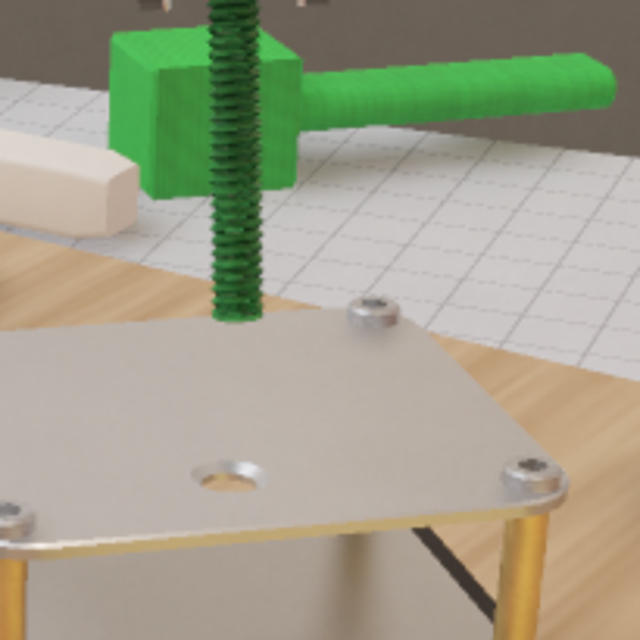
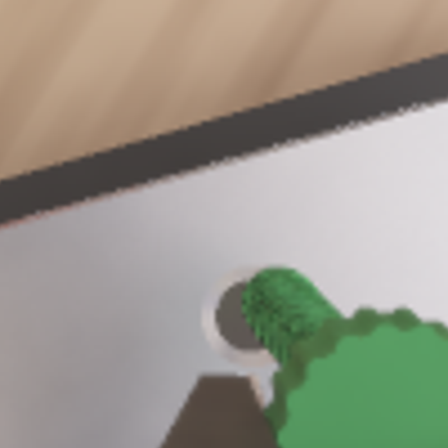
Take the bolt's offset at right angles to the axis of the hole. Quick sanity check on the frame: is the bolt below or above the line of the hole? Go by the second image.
Above
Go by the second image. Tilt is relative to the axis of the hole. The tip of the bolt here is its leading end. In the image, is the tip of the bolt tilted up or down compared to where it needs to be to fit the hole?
up
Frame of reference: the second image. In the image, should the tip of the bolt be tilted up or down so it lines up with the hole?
down
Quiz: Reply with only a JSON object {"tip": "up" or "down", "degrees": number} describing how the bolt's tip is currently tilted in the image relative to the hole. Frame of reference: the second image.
{"tip": "up", "degrees": 8}
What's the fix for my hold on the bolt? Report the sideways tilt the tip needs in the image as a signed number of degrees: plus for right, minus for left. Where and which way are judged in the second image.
3°
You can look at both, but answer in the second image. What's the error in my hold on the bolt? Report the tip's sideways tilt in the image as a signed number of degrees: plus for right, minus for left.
-3°
